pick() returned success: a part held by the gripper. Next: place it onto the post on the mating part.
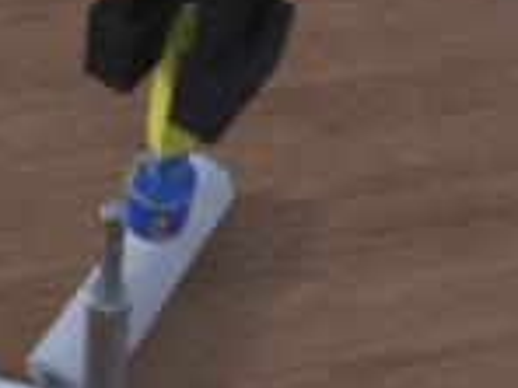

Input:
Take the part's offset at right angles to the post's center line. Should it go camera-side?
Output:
No.

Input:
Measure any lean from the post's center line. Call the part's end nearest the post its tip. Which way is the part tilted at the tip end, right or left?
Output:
Left

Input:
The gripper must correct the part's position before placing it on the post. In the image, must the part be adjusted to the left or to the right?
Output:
To the left

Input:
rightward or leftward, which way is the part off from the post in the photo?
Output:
rightward

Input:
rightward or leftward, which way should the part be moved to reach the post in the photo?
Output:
leftward

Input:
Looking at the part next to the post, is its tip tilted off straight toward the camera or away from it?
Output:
Its tip is tilted off away from the camera.

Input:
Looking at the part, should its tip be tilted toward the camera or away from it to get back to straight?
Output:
toward
